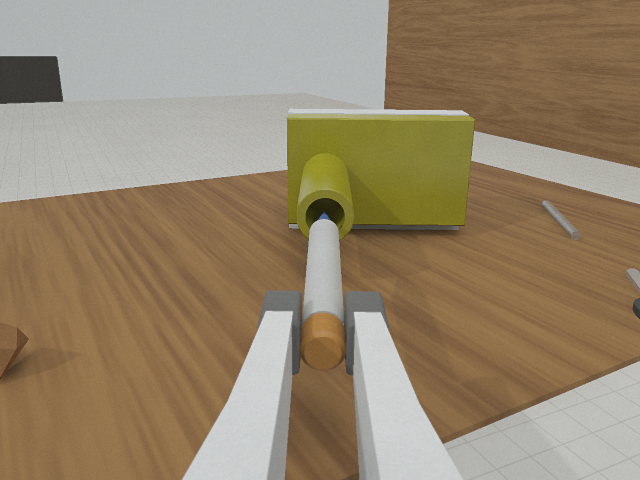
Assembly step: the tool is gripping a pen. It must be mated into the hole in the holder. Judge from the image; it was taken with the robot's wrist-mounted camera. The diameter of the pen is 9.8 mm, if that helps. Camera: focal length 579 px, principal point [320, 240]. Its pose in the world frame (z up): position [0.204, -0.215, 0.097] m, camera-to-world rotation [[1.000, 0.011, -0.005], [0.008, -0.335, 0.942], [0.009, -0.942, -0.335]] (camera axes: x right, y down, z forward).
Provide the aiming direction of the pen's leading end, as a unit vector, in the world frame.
[0.00, 1.00, 0.00]
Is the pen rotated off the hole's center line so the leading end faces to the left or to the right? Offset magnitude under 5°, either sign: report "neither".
neither
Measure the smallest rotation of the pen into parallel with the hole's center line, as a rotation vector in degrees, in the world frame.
[0, 0, 0]
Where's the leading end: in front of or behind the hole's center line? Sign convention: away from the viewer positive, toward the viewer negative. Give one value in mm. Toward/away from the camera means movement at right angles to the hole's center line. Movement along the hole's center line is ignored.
-1.9
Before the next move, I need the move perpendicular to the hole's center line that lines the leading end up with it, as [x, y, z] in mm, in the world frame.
[0.4, 0.0, -1.9]
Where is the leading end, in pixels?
[324, 213]
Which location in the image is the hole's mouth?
[325, 217]
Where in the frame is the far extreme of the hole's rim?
[325, 235]
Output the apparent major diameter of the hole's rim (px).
40 px
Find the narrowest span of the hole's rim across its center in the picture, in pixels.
38 px
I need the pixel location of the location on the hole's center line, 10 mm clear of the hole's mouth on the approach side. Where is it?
[325, 225]
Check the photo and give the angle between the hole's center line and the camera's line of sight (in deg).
17°
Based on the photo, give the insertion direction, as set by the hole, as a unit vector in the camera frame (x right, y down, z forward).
[0.01, -0.34, 0.94]
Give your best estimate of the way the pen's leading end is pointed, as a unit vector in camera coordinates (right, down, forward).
[0.01, -0.34, 0.94]
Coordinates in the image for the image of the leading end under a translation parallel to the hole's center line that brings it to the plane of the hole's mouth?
[324, 212]
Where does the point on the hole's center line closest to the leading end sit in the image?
[325, 218]
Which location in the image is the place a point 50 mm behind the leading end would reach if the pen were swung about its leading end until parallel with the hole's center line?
[324, 263]
